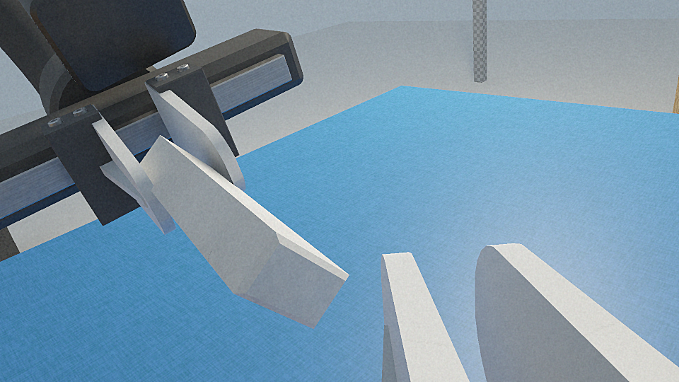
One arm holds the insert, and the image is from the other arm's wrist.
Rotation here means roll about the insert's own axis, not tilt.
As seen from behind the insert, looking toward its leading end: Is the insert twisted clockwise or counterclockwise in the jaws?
clockwise
